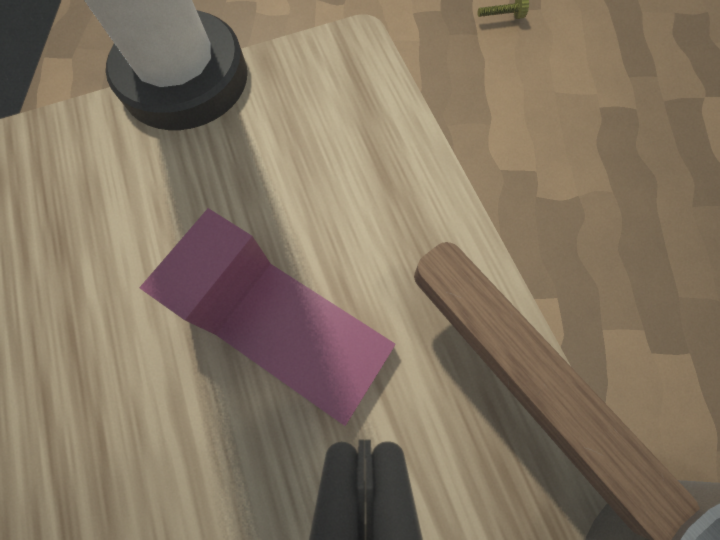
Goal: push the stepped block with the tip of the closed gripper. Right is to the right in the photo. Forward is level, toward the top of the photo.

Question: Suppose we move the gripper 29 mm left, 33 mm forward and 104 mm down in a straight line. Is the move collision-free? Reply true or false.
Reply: false
